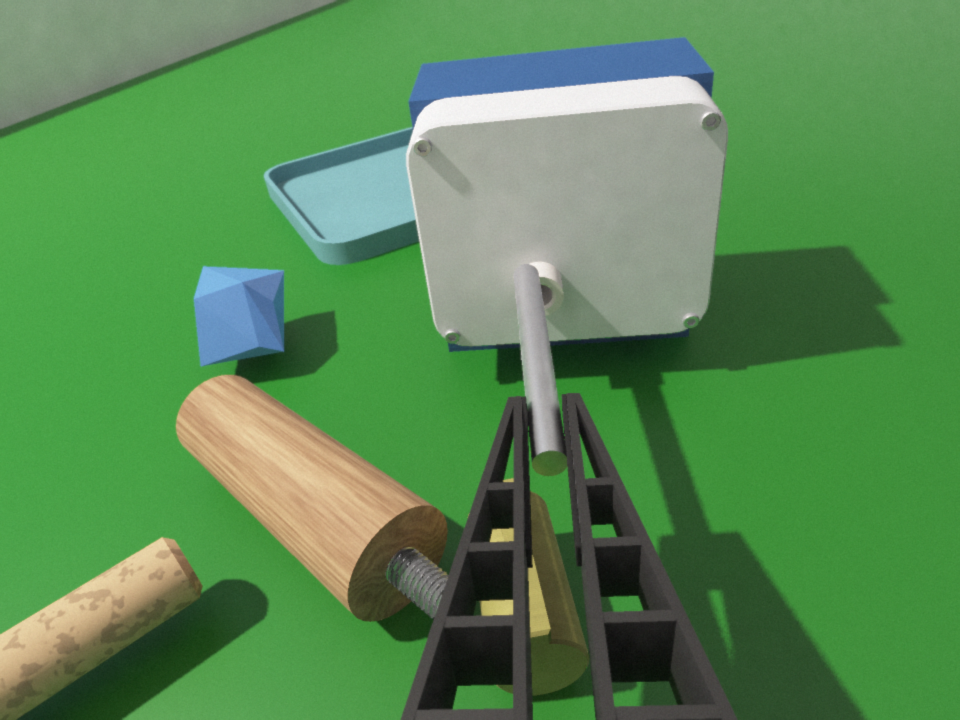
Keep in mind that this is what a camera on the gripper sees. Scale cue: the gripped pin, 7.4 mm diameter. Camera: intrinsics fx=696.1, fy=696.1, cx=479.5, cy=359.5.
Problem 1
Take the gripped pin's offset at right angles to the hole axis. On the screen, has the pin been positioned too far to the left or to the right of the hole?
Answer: It has been positioned too far to the left.
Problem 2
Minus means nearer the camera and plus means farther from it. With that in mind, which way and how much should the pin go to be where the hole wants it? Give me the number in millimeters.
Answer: +8 mm
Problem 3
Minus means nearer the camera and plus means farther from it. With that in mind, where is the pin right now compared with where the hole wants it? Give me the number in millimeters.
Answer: -8 mm
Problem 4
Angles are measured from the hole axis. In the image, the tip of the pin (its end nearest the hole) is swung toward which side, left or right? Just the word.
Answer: left
